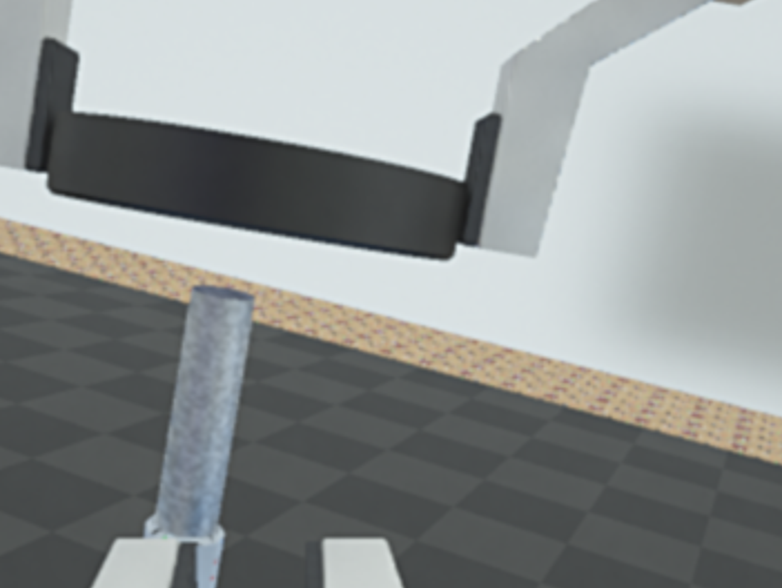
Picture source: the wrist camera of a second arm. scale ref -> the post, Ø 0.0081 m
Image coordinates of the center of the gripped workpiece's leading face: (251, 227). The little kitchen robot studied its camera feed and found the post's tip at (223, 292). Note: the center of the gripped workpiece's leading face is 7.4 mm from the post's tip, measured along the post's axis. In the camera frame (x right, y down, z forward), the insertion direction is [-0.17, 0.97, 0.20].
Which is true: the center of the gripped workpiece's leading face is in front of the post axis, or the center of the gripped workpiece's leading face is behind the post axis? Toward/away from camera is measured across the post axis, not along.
behind
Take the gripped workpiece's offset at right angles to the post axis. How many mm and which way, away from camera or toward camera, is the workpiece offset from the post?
10 mm away from the camera.
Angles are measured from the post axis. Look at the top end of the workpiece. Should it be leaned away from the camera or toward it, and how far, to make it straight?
Toward the camera, 5 degrees
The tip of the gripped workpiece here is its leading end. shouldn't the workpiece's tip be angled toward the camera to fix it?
no
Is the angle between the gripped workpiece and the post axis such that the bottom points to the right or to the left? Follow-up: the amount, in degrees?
0°
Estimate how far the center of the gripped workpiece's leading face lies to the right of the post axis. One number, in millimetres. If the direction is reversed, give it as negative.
+2
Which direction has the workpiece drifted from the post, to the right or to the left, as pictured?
It has drifted to the right.
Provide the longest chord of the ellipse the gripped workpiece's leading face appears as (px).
414 px
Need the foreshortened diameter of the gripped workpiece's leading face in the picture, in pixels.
9 px
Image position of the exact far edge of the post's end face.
(224, 287)
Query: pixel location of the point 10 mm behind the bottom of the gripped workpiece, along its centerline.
(263, 152)
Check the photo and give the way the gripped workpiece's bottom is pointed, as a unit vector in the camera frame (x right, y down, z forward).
[-0.17, 0.98, 0.10]
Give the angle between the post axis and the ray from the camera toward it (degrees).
80°
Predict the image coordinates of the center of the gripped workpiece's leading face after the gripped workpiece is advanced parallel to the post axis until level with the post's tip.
(242, 281)
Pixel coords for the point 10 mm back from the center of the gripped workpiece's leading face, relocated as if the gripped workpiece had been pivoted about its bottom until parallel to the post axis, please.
(263, 152)
